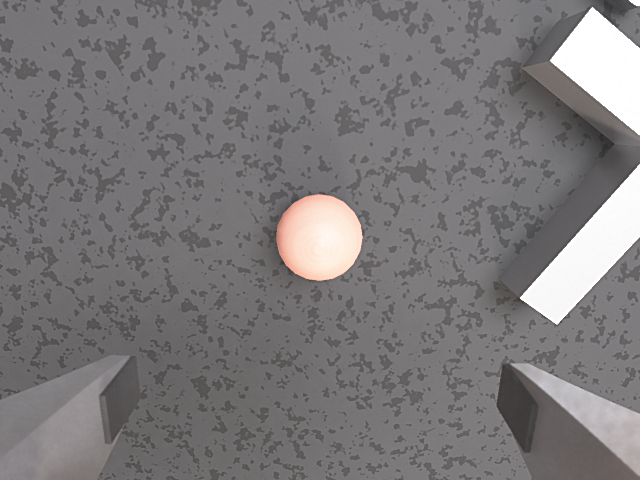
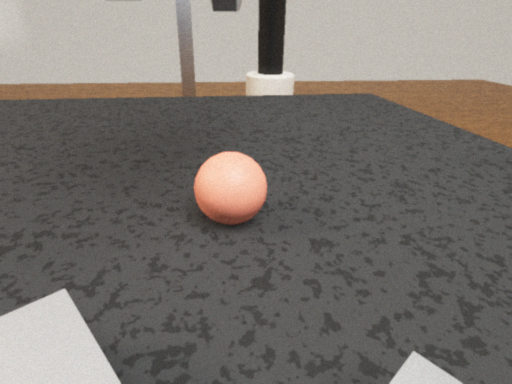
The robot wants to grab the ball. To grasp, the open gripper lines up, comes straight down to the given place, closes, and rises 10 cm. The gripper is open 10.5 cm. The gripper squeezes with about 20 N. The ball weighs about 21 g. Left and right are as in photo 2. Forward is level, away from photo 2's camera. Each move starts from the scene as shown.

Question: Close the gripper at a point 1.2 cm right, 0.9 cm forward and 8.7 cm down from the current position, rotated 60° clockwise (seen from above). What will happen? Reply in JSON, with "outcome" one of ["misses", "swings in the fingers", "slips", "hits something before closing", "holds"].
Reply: {"outcome": "holds"}

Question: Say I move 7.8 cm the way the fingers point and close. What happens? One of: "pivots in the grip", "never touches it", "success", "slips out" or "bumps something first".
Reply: slips out

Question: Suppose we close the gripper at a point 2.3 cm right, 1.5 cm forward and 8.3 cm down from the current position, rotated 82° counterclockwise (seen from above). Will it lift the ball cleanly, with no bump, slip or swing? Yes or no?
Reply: No

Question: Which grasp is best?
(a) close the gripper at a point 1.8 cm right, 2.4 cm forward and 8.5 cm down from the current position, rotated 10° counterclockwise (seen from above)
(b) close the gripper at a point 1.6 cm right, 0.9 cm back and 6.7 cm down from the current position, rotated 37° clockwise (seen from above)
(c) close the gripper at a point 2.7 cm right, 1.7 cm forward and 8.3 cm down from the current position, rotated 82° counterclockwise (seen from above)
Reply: (a)
